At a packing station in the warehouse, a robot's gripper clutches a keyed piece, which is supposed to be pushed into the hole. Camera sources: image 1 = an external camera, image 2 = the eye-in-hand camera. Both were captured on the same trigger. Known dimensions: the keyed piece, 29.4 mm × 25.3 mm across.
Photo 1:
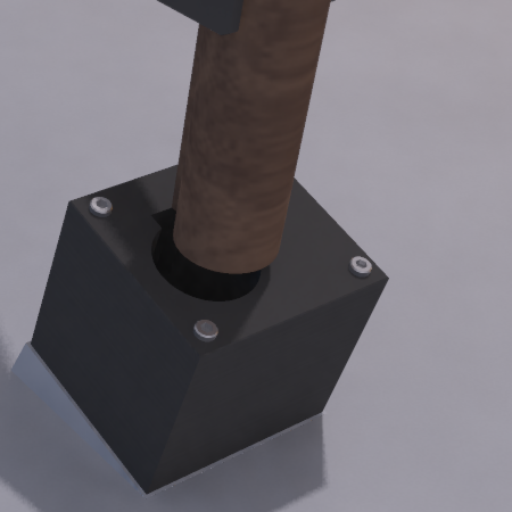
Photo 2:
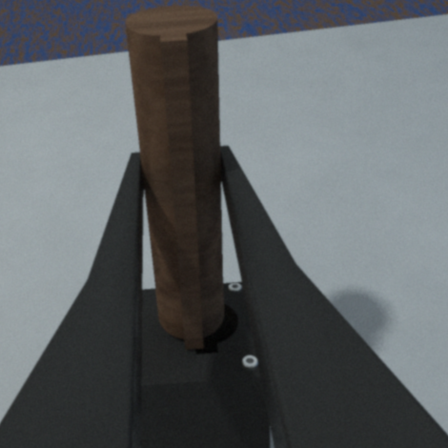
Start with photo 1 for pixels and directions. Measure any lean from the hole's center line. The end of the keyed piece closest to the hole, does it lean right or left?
It leans right.
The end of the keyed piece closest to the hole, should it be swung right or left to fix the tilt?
It should be swung left.
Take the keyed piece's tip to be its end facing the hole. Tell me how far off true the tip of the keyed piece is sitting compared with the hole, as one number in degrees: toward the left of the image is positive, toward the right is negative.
-8.5°
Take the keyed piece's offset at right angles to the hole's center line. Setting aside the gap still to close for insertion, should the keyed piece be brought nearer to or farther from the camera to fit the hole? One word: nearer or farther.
nearer
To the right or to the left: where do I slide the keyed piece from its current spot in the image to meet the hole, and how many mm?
To the left, 2.8 mm
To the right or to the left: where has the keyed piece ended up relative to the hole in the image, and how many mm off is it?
To the right, 2.8 mm
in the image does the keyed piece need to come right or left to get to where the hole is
left
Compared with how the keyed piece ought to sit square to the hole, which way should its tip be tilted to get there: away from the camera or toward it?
Away from the camera
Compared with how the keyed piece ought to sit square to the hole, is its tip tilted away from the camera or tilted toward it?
Toward it
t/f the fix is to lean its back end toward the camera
true
